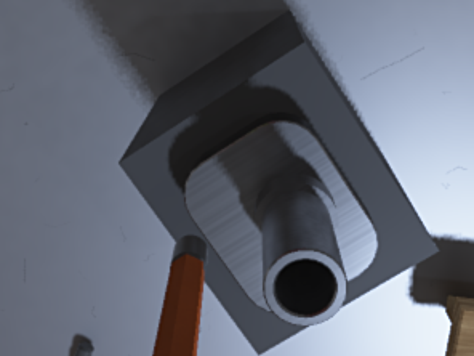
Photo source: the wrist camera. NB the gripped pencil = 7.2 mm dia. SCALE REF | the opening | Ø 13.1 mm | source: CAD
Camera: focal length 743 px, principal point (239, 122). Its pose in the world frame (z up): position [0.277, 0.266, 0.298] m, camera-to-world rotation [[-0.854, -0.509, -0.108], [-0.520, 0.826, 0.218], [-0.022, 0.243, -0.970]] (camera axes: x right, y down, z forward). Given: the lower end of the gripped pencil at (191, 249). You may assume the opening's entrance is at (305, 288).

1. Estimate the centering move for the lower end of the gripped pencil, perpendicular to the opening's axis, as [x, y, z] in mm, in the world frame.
[-26.1, -3.8, 0.0]

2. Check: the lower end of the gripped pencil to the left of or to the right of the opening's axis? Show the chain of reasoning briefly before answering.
Leading end at (191, 249), opening at (305, 288)
Gap along the axis ≈ 3.3 mm
Pushed straight in, it lands at (192, 242)
Its miss has a component of 113.8 px to the left
Scale that way ≈ 4.66 px/mm
Offset = 113.8 / 4.66 = 24.4 mm
Answer: left

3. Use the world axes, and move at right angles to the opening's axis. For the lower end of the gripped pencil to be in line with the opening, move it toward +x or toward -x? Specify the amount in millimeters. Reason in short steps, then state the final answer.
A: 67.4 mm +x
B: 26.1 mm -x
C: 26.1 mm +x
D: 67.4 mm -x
Move to the right ≈ 24.4 mm, along [-0.86, -0.51, 0.00]
Move away from the viewer ≈ 10.0 mm, along [-0.51, 0.86, 0.00]
x: 24.4 × -0.86 + 10.0 × -0.51 = -26.1 mm
Answer: B

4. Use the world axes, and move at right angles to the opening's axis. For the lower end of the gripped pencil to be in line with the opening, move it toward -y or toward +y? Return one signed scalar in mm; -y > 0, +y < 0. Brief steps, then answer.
Move to the right ≈ 24.4 mm, along [-0.86, -0.51, 0.00]
Move away from the viewer ≈ 10.0 mm, along [-0.51, 0.86, 0.00]
y: 24.4 × -0.51 + 10.0 × 0.86 = -3.8 mm
Answer: 3.8

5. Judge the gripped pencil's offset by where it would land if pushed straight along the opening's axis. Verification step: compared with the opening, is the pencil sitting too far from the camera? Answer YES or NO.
NO

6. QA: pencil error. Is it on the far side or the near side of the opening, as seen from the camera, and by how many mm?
Near side, 10.0 mm

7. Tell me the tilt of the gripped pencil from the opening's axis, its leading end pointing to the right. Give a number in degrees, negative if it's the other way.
-1
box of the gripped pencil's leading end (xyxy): [178, 237, 203, 260]
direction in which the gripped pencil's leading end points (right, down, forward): [0.00, -0.24, 0.97]
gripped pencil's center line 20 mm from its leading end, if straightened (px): (181, 293)
